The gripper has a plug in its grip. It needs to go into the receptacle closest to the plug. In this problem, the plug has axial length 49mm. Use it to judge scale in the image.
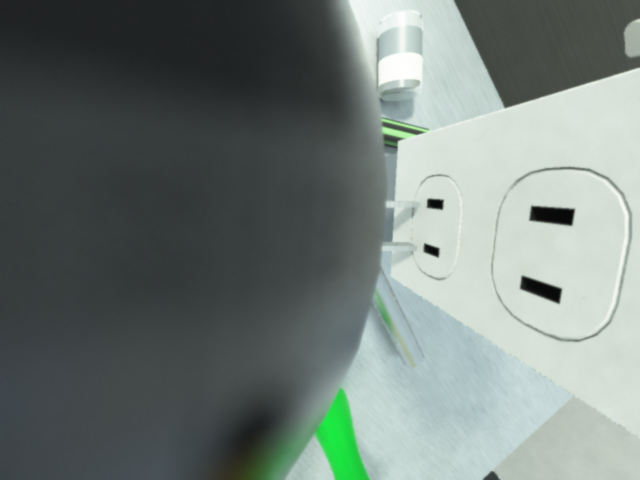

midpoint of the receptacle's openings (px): (433,227)
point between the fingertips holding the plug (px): (284,225)
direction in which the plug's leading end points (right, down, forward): [1.00, 0.00, 0.08]
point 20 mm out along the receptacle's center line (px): (363,228)
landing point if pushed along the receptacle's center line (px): (416,225)

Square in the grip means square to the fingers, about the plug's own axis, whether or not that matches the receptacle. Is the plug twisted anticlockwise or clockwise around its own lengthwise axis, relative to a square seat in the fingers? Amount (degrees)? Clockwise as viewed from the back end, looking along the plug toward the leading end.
11° clockwise

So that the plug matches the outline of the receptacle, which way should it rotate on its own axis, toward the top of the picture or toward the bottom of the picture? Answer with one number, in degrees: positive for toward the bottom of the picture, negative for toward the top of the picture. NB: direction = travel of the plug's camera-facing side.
-1

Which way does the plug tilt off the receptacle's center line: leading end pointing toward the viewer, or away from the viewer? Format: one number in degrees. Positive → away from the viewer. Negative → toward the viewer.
-8

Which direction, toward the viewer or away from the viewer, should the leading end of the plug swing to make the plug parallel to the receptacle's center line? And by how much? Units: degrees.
8° away

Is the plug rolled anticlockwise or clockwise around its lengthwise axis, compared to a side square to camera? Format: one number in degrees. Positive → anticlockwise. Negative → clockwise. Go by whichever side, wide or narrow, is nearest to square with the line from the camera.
-8

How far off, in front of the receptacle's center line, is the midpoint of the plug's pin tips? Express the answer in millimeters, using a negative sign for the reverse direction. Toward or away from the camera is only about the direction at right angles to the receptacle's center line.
-8.6

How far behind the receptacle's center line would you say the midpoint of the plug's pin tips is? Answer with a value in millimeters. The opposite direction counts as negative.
8.6
